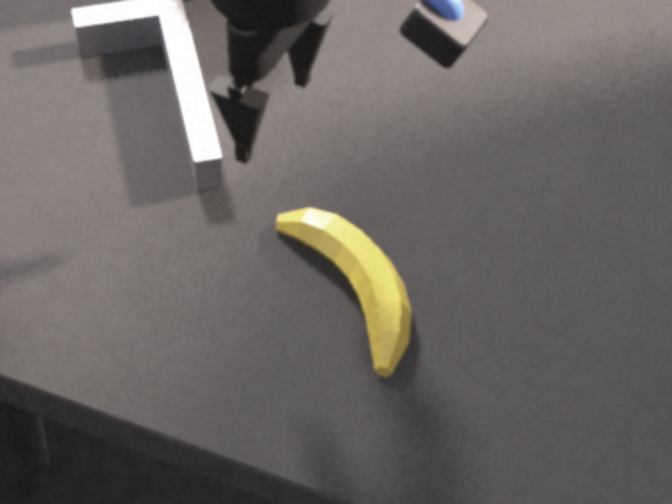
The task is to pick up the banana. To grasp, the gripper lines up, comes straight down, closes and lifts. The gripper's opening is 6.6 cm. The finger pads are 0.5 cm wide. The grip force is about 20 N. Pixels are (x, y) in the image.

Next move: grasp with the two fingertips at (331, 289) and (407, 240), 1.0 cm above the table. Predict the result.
It's held firmly, and lifts cleanly.
